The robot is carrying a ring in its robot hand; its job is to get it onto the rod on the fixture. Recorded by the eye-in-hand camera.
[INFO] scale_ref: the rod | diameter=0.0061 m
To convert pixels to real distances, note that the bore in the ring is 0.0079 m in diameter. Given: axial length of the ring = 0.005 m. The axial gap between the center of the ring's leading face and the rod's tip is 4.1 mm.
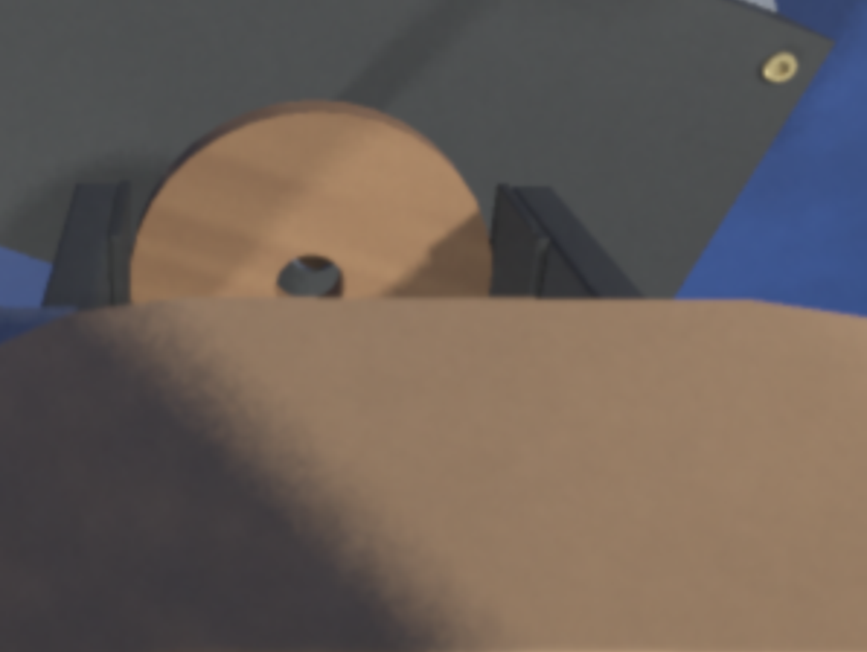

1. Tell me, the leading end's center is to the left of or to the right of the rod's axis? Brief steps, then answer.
Leading end at [306, 268], rod at [314, 251]
Gap along the axis ≈ 4.1 mm
Pushed straight on, it lands at [305, 253]
Its miss has a component of 9.9 px to the left
Scale that way ≈ 8.4 px/mm
Offset = 9.9 / 8.4 = 1.2 mm
So: left
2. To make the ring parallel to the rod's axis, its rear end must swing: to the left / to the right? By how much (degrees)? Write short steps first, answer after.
Leading end at [306, 268]
10 mm back along its center line: [315, 308]
If it were straight, that would be at [309, 309]
The difference has a component of 5.7 px to the right
At about 9.34 px/mm, that's 5.7 / 9.34 = 0.6 mm
Its rear end leans asin(0.6 / 10) = 3° that way, so its leading end points to the left
So: 3° left
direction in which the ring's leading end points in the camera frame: [0.00, -0.42, 0.91]
